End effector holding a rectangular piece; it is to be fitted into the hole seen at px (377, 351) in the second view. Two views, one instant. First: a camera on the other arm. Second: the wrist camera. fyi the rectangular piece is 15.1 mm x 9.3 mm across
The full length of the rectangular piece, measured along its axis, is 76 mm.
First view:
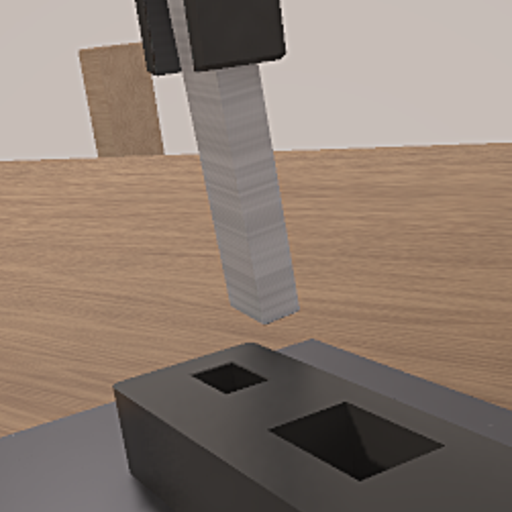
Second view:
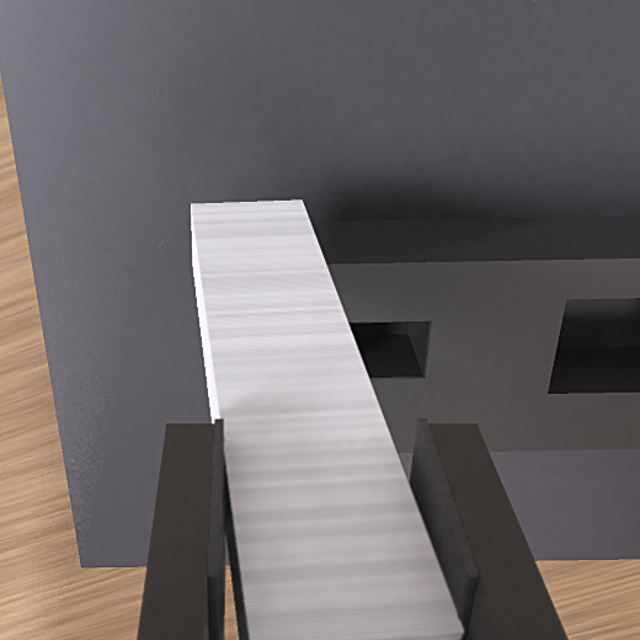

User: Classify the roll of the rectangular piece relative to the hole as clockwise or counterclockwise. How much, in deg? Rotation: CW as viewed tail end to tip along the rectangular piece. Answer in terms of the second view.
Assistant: clockwise, 1°

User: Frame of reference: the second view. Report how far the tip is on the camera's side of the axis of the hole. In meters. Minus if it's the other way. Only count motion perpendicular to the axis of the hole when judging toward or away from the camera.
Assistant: 0.024

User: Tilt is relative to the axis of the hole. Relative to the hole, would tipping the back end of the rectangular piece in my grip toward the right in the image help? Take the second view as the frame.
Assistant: No

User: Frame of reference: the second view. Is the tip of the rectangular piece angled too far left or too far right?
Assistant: Too far left

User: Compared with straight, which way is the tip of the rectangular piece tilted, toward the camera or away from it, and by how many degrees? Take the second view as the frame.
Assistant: Toward the camera, 7°

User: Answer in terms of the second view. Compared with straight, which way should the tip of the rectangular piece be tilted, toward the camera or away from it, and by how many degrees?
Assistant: Away from the camera, 7°
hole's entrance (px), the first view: [229, 377]
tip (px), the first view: [264, 309]
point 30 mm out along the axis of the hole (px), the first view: [206, 226]
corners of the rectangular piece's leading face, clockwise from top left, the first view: [230, 307], [265, 293], [300, 311], [264, 326]
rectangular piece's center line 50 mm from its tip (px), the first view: [222, 82]
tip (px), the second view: [246, 233]
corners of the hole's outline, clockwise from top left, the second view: [329, 324], [430, 322], [423, 377], [327, 379]
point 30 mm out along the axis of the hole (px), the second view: [407, 456]
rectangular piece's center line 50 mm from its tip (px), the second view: [300, 461]
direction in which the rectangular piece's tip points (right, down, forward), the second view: [-0.10, -0.64, 0.76]
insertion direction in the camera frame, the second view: [0.00, -0.56, 0.83]
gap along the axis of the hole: 0.005 m
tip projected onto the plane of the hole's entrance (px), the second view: [246, 221]
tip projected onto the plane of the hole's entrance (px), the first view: [267, 329]

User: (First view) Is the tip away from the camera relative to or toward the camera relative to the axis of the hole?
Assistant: away

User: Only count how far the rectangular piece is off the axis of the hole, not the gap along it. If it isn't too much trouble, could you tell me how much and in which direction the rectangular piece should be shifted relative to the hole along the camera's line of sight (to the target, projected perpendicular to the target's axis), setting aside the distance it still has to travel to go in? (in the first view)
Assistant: 28 mm toward the camera
